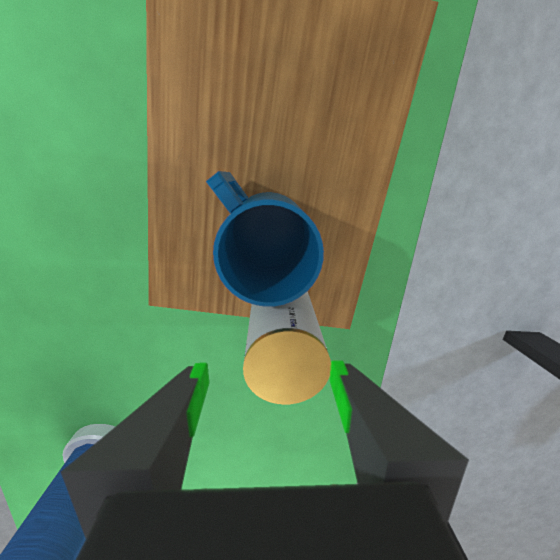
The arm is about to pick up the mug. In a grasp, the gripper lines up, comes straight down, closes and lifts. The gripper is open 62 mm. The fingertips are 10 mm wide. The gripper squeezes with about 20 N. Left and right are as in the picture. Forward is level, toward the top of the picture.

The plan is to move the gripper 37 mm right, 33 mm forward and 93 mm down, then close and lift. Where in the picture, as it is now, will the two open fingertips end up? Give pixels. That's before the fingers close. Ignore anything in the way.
(276, 258) and (355, 258)

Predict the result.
It's held firmly, and lifts cleanly.
